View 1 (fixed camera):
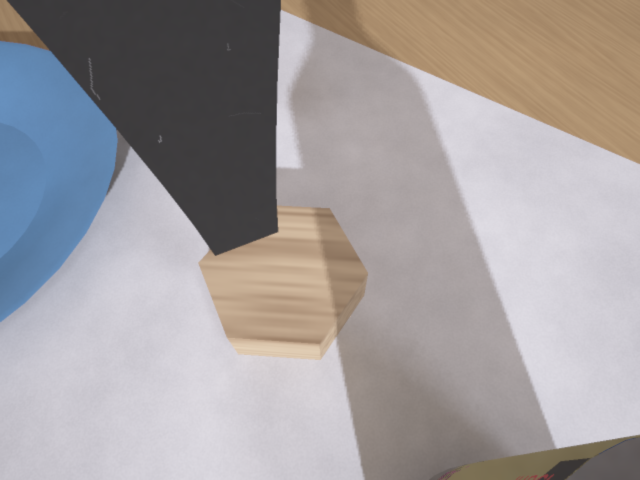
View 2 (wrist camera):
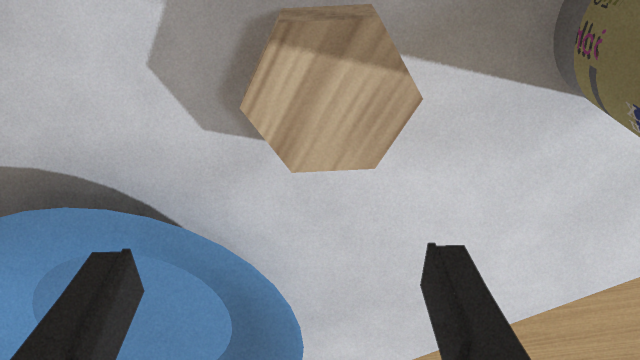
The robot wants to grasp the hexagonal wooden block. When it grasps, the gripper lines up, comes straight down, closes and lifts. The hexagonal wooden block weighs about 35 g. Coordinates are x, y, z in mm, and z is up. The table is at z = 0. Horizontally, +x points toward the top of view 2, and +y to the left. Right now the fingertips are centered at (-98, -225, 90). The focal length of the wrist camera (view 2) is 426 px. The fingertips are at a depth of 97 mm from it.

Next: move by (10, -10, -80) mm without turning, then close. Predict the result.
A finger hits the hexagonal wooden block on the way in.
